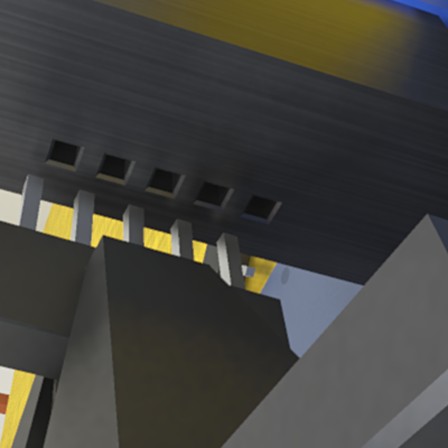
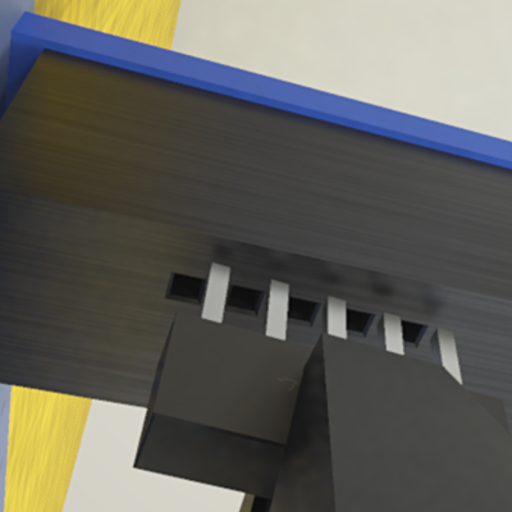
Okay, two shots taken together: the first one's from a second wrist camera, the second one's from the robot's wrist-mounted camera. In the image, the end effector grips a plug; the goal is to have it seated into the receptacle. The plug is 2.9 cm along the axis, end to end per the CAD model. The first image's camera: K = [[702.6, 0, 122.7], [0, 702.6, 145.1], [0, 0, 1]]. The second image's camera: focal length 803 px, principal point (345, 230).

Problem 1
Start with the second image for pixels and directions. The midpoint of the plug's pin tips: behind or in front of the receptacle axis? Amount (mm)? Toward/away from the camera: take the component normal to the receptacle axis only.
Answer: In front, 4 mm

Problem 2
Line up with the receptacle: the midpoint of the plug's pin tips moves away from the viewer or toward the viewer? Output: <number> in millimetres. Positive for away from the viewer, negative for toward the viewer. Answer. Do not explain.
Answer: 4
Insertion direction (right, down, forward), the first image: [0.04, -0.60, 0.80]

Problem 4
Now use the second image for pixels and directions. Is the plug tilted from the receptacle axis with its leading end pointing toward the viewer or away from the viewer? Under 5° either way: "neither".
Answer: neither
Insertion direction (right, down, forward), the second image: [-0.04, -0.60, 0.80]
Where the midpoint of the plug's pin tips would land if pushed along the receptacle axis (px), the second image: (333, 291)
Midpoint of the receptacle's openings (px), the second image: (299, 312)
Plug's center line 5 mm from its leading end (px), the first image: (133, 235)
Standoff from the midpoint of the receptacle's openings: 3 mm
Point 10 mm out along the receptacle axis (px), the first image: (165, 228)
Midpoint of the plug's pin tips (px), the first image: (133, 211)
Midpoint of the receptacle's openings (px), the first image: (164, 183)

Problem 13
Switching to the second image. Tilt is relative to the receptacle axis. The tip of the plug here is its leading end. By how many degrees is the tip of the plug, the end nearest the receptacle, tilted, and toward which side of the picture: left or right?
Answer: 2° to the right

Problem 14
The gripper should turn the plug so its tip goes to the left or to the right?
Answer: So the tip goes to the left.
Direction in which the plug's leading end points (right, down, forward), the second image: [-0.01, -0.59, 0.81]
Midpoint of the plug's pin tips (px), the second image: (333, 304)

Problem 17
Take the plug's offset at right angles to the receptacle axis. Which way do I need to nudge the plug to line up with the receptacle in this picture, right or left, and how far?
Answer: Left, 5 mm

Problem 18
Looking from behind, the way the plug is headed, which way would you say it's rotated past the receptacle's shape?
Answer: Clockwise.

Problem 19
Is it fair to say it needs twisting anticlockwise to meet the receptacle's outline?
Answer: Yes
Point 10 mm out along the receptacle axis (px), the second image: (299, 364)
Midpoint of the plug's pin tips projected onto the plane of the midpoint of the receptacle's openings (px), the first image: (134, 200)
